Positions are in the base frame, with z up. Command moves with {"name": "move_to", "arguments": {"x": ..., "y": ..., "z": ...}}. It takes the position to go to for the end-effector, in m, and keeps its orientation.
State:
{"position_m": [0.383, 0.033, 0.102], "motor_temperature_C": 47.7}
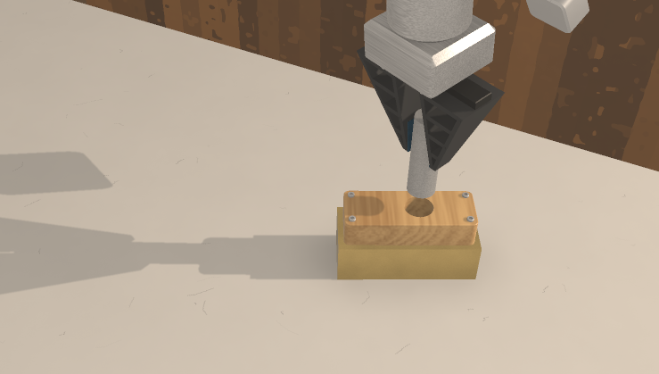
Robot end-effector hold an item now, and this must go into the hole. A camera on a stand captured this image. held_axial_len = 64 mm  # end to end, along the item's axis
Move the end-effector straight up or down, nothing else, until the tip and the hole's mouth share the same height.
{"name": "move_to", "arguments": {"x": 0.383, "y": 0.033, "z": 0.084}}

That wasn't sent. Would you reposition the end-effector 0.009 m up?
{"name": "move_to", "arguments": {"x": 0.383, "y": 0.033, "z": 0.111}}
